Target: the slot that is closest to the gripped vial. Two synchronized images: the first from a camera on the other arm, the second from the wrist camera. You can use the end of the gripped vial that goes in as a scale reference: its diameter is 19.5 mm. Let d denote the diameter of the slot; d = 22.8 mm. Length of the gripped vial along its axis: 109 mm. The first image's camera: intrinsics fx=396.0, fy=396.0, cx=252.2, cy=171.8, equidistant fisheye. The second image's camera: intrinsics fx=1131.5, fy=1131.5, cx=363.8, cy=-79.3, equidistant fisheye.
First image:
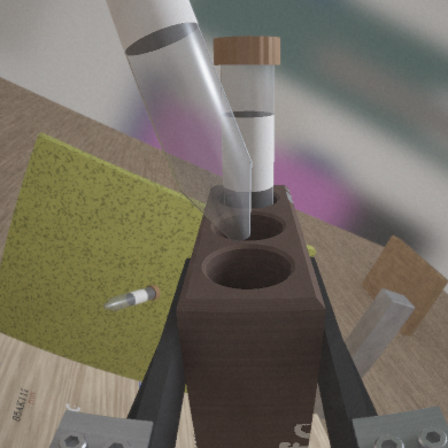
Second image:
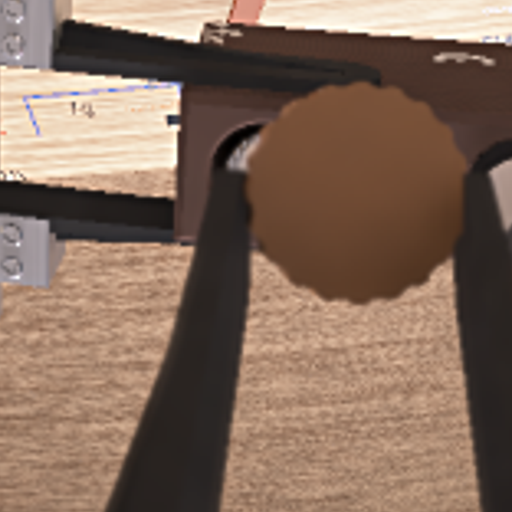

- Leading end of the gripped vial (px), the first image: (241, 238)
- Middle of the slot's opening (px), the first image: (248, 264)
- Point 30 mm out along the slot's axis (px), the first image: (247, 153)
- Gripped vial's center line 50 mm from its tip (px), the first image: (167, 54)
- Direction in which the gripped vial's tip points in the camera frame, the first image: [0.36, 0.92, 0.16]
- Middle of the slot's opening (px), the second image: (264, 175)
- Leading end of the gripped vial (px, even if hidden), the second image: (267, 181)
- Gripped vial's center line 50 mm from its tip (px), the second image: (295, 185)
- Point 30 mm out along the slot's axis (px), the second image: (259, 233)
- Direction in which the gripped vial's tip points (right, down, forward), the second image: [-0.18, 0.21, 0.96]
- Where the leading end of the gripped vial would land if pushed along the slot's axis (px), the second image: (267, 168)
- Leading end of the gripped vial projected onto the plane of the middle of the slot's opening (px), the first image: (241, 263)
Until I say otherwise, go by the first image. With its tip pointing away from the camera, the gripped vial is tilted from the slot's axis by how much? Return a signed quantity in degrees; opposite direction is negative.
-6
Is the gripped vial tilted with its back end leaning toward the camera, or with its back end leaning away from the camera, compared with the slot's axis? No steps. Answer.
Away
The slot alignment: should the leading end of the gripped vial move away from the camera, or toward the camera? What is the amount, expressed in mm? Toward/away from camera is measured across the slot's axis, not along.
Toward, 1 mm
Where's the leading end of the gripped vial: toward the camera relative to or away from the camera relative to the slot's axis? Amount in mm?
Away, 1 mm
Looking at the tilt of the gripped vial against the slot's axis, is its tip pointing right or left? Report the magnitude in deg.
Right, 21°
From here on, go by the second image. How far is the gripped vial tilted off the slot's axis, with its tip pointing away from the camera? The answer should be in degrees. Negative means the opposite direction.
21
